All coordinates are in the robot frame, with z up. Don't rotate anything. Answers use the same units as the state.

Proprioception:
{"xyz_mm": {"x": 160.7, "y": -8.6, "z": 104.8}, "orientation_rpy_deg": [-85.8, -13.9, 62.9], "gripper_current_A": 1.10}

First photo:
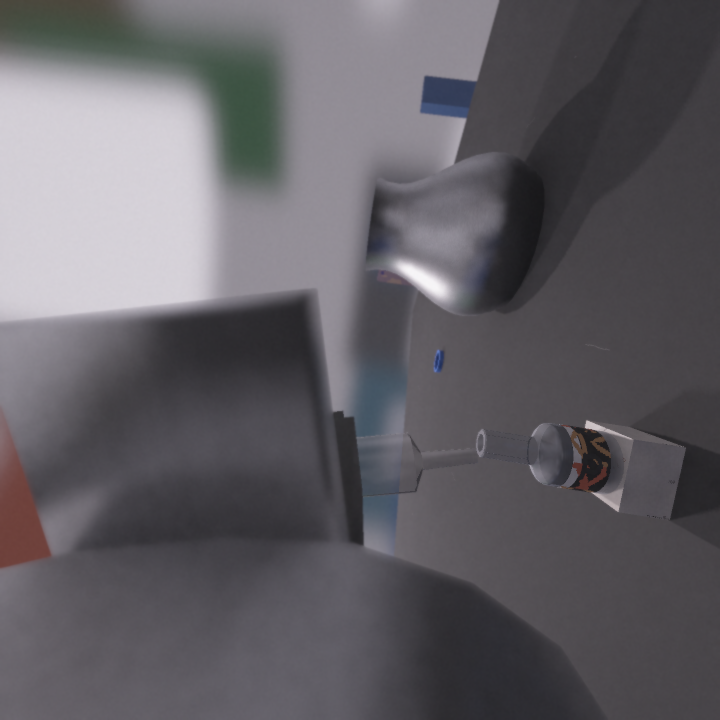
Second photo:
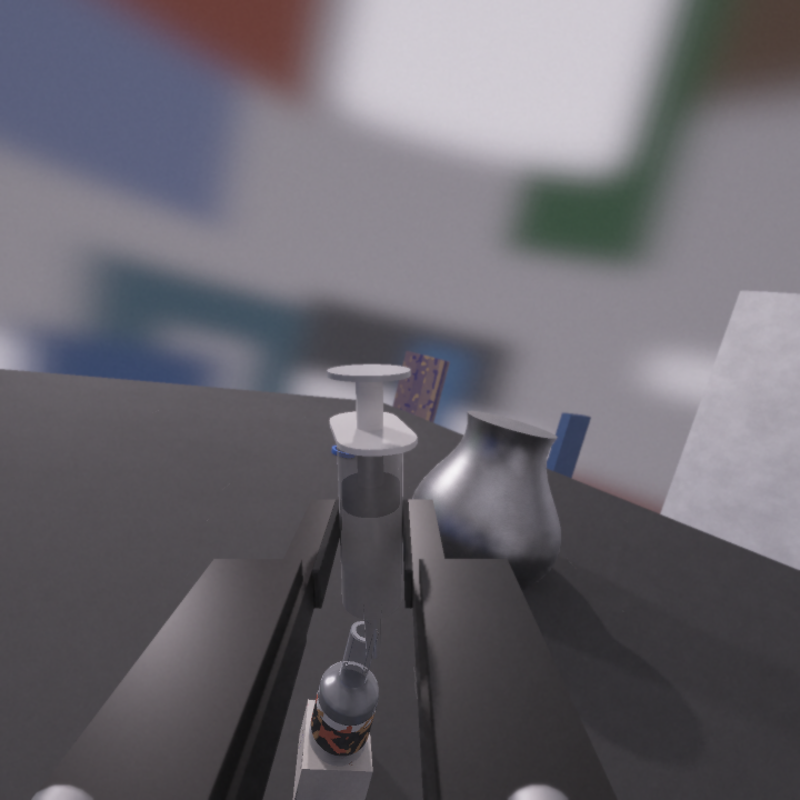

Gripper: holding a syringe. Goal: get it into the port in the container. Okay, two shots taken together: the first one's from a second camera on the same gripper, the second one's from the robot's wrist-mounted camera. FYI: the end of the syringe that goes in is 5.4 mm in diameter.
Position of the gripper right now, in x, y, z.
{"x": 160.7, "y": -8.6, "z": 104.8}
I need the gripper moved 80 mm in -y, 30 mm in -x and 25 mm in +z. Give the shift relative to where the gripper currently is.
{"x": -30.0, "y": -80.0, "z": 25.0}
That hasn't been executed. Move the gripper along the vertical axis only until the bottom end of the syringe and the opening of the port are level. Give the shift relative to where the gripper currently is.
{"x": 0.0, "y": 0.0, "z": -6.3}
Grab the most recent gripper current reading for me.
1.10 A
